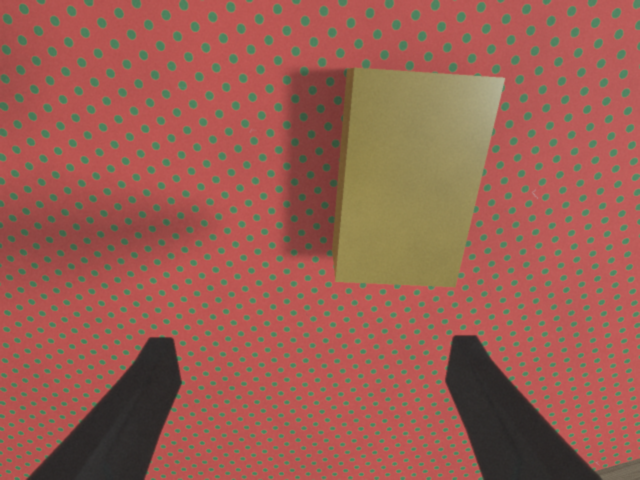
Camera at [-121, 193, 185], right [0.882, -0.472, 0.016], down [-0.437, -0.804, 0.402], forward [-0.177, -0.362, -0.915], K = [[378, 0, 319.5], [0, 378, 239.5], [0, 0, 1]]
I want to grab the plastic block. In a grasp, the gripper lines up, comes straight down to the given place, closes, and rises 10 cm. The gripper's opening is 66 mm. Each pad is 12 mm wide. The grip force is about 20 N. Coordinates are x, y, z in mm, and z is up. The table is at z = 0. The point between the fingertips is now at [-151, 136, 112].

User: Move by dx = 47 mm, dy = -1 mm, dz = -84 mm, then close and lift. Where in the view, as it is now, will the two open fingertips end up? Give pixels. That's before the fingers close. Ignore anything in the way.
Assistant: [334, 183] and [487, 183]

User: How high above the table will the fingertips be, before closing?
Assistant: 28 mm

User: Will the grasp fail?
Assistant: No.
